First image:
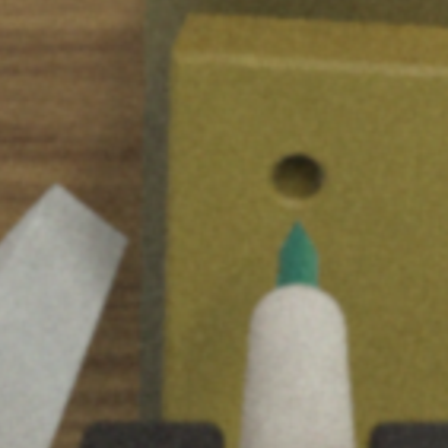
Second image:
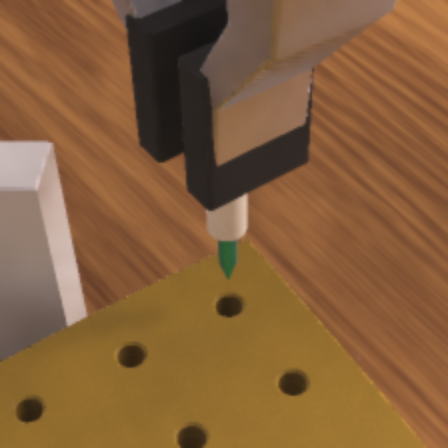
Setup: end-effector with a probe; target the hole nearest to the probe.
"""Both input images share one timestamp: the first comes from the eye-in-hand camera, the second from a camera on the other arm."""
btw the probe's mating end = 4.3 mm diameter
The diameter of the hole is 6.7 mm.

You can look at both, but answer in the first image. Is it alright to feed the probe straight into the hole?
Yes. It's lined up and straight, so guide it straight in.

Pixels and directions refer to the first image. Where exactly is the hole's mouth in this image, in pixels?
(297, 180)

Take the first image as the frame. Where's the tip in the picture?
(297, 222)

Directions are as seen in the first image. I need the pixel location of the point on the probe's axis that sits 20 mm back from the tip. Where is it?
(297, 343)

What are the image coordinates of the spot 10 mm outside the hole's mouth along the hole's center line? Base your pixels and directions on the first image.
(297, 222)

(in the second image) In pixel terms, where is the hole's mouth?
(228, 304)

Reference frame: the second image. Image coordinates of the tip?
(228, 278)

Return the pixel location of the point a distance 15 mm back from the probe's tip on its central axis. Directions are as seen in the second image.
(227, 235)

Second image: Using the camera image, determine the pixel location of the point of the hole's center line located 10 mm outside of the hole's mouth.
(228, 278)

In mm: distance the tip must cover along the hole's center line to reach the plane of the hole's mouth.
10.0 mm

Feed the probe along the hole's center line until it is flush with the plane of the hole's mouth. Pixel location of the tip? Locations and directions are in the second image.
(228, 304)

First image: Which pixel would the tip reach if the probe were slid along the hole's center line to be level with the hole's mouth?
(297, 180)
